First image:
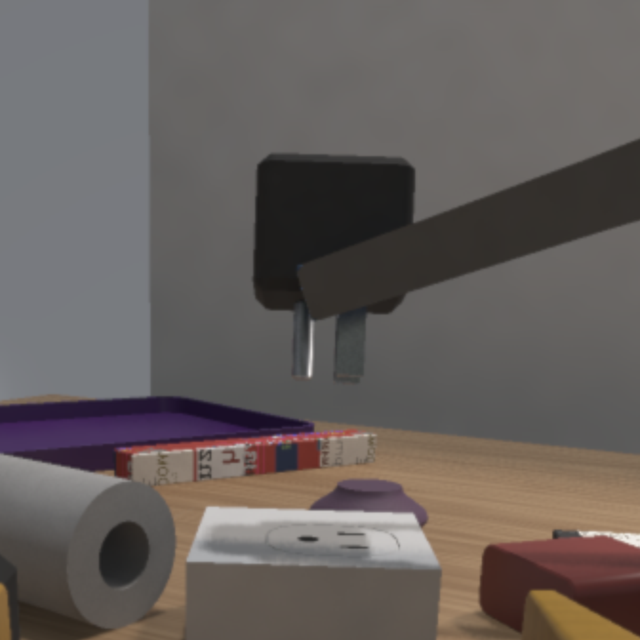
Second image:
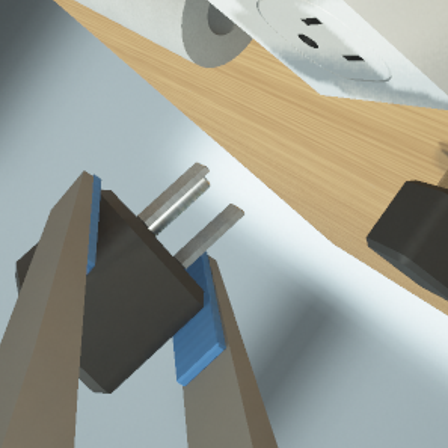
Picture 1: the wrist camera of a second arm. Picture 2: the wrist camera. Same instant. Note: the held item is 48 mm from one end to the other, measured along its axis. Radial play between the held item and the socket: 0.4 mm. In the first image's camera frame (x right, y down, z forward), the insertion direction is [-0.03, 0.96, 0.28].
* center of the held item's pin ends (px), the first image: [326, 379]
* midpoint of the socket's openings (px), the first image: [332, 539]
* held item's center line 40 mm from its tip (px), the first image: [333, 207]
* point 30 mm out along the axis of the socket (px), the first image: [337, 418]
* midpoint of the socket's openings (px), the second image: [320, 40]
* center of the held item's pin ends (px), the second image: [213, 182]
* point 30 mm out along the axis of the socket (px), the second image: [241, 152]
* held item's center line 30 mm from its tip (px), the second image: [114, 273]
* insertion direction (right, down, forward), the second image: [0.58, -0.82, -0.01]
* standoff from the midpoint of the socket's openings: 38.9 mm
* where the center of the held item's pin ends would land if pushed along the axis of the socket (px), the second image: [313, 40]
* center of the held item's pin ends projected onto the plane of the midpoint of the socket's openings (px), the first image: [319, 539]
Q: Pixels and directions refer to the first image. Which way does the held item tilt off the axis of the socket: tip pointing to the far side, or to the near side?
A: near side
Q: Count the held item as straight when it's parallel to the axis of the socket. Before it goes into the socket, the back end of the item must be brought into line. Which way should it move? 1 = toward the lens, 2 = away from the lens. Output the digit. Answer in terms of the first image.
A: 1
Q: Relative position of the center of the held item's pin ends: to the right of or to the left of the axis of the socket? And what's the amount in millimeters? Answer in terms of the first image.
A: left, 3.1 mm
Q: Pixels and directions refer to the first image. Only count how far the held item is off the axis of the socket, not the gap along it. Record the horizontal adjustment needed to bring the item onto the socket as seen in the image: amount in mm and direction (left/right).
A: 3.1 mm right
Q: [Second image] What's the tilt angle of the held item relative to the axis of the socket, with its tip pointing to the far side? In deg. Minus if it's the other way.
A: 5
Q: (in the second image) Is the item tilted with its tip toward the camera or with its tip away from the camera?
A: It's tilted 5° with its tip away from the camera.
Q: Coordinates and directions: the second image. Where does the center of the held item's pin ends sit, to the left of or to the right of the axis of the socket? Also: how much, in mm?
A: left, 1.2 mm
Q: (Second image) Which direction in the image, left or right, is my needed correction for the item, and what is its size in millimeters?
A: Right, 1.2 mm
